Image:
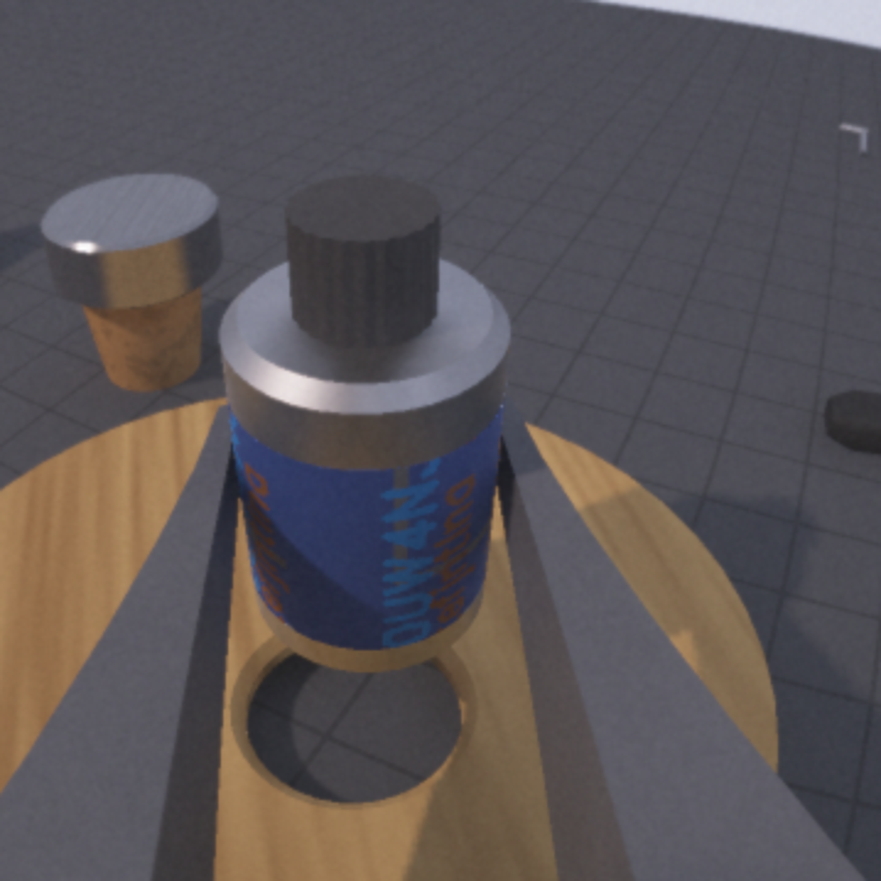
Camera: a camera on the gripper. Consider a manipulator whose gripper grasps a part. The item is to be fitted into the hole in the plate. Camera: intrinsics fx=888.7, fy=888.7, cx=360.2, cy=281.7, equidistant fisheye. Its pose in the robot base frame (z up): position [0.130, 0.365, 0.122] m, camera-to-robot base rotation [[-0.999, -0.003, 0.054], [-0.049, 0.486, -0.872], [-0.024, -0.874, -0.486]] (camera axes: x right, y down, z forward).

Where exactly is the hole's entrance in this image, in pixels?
x=353, y=702
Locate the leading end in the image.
x=369, y=588
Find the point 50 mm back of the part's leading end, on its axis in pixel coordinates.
x=364, y=275
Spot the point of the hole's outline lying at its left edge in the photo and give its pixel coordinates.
x=243, y=704
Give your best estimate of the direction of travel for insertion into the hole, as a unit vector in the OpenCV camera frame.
[0.02, 0.87, 0.49]
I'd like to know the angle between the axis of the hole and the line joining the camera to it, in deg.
34°
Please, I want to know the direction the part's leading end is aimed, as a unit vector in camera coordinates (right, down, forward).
[0.02, 0.86, 0.50]
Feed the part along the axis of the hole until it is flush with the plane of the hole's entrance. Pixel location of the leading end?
x=371, y=664
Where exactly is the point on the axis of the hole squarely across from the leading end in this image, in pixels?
x=349, y=629
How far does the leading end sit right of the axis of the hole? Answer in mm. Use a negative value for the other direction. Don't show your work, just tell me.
3.0
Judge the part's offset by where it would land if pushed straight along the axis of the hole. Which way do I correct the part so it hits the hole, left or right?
left
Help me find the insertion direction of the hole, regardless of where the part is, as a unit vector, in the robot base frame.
[0.00, 0.00, -1.00]
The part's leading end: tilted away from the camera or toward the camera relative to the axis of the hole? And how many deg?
away, 1°
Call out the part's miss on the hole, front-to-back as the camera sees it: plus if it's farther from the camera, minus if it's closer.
+7.2 mm
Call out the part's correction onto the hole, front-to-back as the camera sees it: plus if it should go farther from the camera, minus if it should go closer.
-7.2 mm
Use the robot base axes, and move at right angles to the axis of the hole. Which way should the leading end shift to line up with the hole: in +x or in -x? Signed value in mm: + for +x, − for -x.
2.4
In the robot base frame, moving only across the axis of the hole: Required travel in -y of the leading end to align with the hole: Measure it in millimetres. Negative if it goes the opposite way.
-7.4
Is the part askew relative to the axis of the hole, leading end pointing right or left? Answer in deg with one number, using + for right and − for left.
0
